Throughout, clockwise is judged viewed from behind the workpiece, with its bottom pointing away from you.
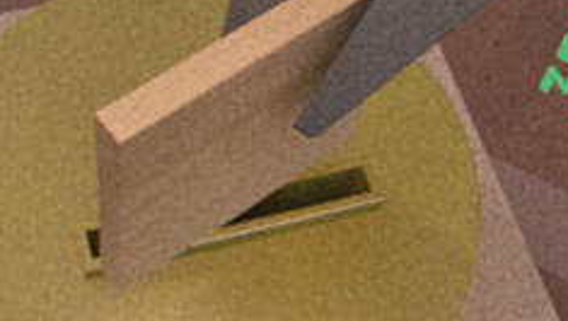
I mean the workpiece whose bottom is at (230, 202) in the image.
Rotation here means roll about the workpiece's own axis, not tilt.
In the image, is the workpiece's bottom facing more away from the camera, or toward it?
away

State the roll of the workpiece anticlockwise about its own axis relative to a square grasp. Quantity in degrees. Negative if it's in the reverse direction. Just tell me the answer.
-19
